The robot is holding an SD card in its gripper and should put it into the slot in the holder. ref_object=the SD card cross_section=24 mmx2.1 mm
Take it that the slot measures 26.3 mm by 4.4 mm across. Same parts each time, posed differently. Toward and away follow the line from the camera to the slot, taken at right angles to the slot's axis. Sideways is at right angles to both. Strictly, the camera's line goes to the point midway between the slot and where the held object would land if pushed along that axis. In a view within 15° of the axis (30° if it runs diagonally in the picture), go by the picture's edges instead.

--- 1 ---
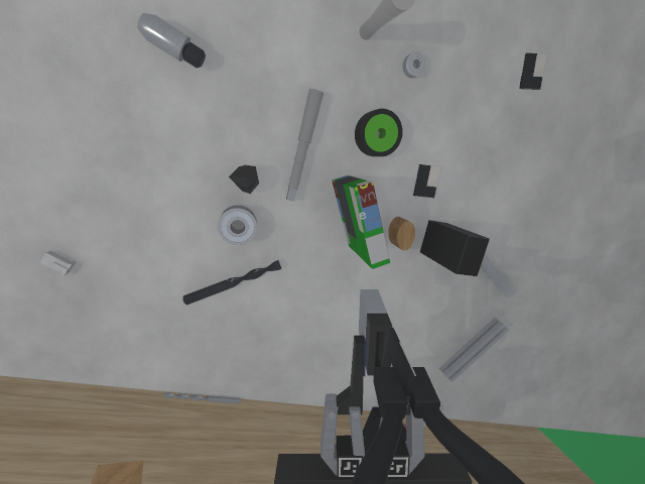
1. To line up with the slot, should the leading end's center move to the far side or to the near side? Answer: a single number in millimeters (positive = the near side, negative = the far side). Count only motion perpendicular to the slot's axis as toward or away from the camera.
-16

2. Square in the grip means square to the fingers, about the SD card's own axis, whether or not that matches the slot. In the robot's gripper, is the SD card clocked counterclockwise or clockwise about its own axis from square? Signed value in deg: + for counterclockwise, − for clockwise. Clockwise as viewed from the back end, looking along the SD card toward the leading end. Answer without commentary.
-6

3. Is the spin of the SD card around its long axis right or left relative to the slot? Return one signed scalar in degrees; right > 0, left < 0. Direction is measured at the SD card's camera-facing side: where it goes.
6

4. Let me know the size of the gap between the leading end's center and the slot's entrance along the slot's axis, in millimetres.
18 mm

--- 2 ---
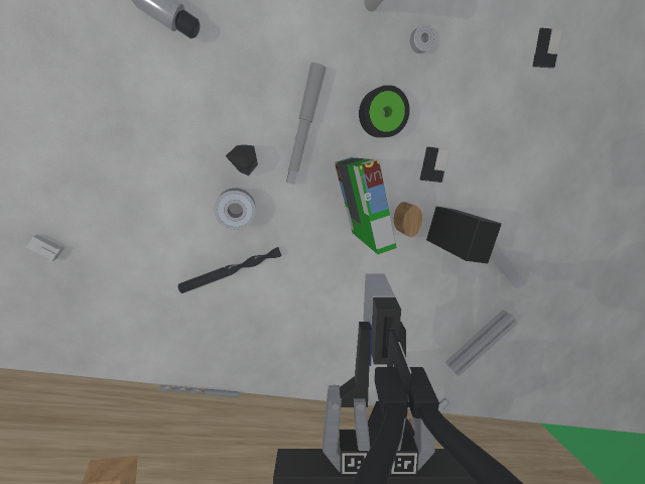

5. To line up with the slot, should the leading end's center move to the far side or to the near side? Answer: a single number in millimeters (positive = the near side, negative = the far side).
0

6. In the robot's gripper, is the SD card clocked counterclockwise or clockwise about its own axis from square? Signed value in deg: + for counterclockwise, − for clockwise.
0

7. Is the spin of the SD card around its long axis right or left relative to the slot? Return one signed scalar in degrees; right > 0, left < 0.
0

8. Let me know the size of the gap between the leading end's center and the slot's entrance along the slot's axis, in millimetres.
8 mm

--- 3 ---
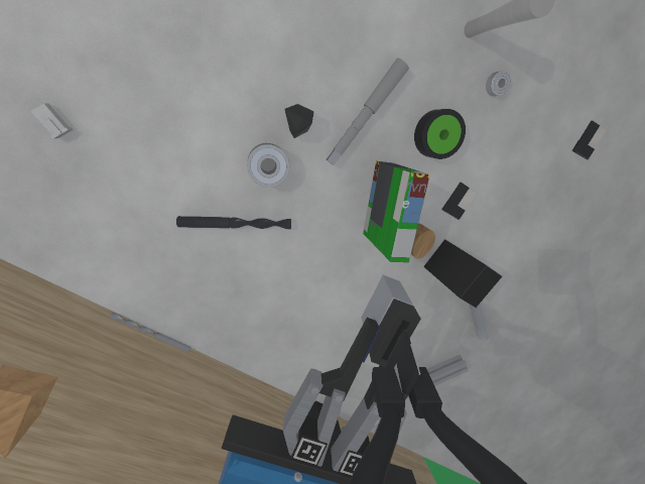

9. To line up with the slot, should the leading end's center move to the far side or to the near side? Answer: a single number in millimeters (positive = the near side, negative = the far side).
-1

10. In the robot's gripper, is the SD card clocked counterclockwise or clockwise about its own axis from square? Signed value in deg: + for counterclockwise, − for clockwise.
-20

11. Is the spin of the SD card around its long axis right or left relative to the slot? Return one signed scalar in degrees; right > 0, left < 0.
-2

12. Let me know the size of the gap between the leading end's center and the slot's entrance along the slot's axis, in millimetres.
7 mm

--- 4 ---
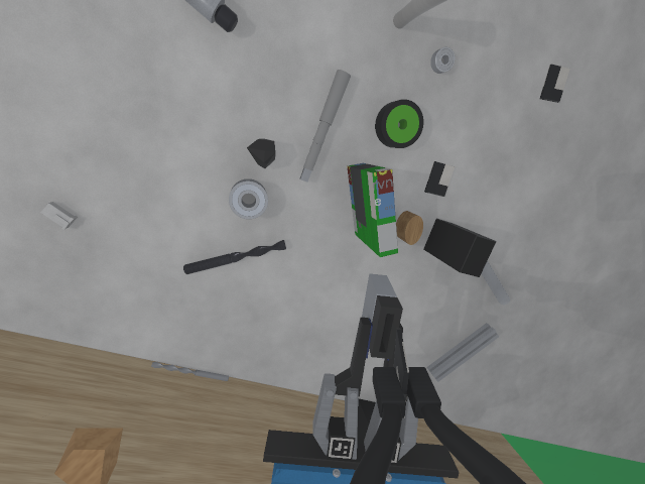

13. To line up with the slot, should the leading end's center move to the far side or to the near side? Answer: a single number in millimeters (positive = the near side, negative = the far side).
-5

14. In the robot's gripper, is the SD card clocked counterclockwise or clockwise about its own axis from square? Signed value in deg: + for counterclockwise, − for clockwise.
0

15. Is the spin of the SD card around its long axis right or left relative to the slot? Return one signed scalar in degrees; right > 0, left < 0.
-7

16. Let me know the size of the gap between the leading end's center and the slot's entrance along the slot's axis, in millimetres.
21 mm

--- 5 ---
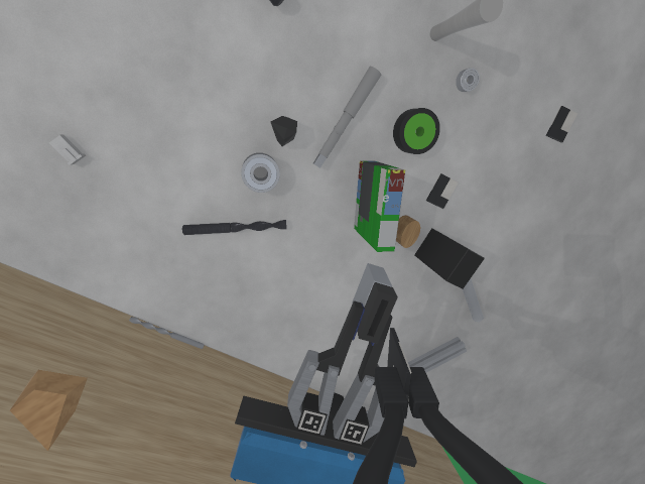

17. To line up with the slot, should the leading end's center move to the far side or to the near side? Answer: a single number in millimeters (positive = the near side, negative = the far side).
-2

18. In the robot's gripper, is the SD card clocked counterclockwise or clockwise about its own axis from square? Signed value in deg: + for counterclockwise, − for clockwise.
0

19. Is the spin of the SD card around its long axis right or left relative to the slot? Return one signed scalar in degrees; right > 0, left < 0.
-18

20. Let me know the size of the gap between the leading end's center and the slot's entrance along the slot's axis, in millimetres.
32 mm
